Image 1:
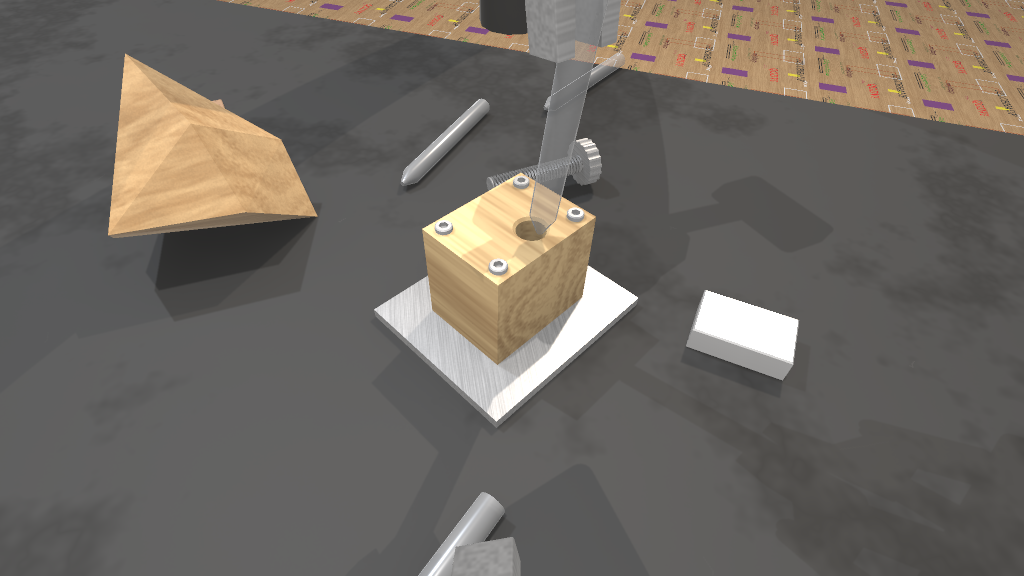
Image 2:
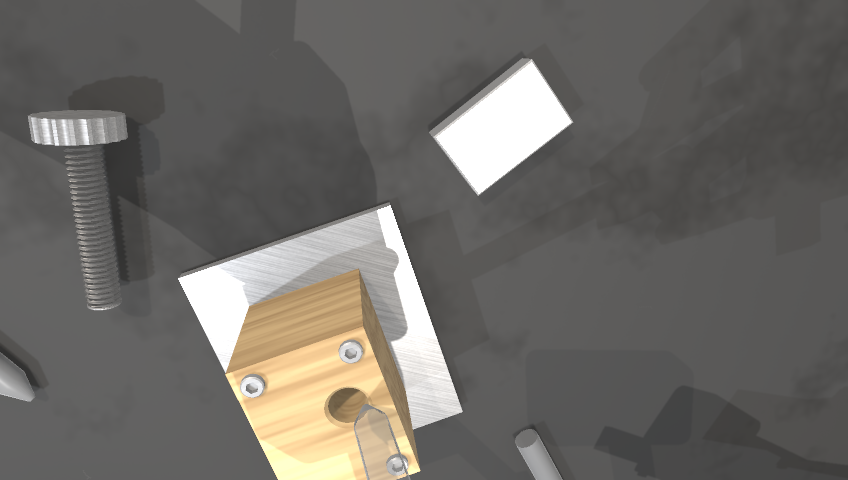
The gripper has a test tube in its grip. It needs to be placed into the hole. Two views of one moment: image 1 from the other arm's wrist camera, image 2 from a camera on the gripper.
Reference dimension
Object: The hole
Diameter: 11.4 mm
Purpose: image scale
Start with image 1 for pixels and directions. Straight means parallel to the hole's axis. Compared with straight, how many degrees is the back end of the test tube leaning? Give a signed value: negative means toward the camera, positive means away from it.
-6°

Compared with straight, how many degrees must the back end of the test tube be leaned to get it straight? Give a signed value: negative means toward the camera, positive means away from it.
+6°

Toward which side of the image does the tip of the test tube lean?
Left

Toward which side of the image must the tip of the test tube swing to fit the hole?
Right

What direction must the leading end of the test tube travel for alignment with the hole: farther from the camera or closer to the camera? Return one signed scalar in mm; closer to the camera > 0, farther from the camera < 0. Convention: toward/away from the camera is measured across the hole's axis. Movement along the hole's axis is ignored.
-4

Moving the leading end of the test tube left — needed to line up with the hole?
yes

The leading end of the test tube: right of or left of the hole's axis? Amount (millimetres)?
right, 3 mm
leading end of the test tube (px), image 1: (539, 232)
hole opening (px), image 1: (531, 228)
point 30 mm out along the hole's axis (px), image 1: (535, 156)
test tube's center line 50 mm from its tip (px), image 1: (565, 110)
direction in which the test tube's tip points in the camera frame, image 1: [-0.10, 0.61, 0.79]
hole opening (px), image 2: (348, 407)
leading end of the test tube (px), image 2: (365, 407)
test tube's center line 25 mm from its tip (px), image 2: (383, 463)
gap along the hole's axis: 2 mm
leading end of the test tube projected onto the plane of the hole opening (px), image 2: (365, 404)
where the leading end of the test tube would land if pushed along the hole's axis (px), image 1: (539, 235)
